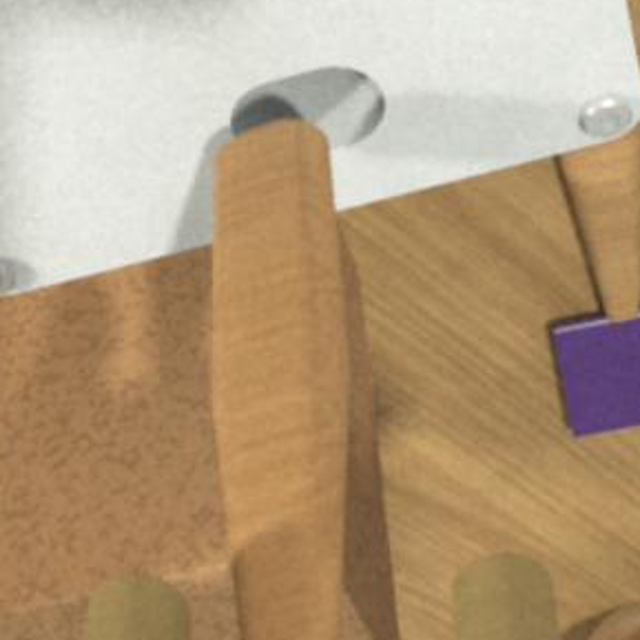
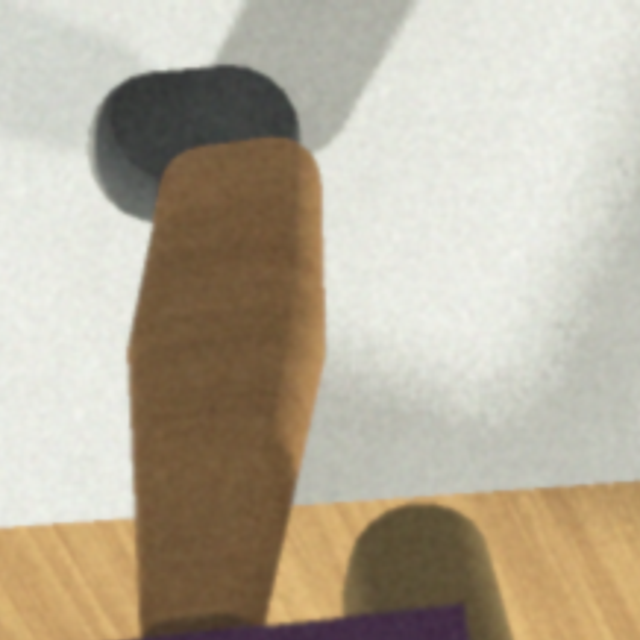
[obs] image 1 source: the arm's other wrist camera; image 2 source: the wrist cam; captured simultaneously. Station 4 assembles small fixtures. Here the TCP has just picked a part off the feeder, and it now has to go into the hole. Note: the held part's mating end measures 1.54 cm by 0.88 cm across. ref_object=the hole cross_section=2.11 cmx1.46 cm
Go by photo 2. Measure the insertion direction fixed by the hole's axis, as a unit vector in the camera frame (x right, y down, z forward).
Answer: [0.05, -0.37, 0.93]
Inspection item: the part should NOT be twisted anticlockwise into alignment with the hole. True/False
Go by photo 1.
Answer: True
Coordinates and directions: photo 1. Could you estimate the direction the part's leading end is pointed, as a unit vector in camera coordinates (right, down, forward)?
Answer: [-0.04, -0.64, 0.77]
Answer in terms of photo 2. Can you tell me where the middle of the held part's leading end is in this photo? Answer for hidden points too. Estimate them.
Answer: [241, 176]
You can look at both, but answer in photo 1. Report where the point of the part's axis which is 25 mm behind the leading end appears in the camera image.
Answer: [275, 256]
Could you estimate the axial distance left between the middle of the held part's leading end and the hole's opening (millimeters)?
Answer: 6
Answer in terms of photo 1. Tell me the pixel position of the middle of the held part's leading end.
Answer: [271, 140]
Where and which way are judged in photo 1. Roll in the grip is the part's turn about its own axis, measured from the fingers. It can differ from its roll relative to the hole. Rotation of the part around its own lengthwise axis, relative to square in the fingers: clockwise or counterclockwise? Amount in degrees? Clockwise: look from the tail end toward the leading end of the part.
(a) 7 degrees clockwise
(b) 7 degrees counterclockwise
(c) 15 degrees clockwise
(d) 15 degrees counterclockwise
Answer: d
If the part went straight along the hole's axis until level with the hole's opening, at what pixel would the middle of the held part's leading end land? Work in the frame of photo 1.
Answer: [269, 109]
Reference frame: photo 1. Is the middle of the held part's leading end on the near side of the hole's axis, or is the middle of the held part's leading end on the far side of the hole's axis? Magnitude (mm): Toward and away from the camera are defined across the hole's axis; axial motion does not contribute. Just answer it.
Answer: 1 mm to the near side
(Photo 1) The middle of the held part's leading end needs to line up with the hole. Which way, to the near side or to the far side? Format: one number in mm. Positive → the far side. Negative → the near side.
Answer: 1
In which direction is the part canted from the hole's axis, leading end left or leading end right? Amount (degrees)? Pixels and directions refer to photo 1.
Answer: 1 degree right
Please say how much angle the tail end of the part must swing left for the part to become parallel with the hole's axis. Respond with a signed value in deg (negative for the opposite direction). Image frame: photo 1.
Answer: -1
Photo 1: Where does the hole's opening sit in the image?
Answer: [307, 115]
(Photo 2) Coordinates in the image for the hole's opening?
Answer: [193, 145]
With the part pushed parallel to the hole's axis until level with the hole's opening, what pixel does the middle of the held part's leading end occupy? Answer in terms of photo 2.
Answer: [242, 169]
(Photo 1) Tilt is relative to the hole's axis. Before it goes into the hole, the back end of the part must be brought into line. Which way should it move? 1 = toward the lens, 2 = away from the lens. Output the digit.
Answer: 2
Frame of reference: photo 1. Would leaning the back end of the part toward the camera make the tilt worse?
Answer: Yes
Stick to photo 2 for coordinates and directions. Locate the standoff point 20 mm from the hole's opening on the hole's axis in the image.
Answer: [187, 169]
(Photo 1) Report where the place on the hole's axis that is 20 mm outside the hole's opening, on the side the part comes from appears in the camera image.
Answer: [317, 220]
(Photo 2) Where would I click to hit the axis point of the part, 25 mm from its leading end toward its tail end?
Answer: [234, 258]
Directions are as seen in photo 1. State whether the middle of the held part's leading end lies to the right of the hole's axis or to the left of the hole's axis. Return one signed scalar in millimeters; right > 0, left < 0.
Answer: -5
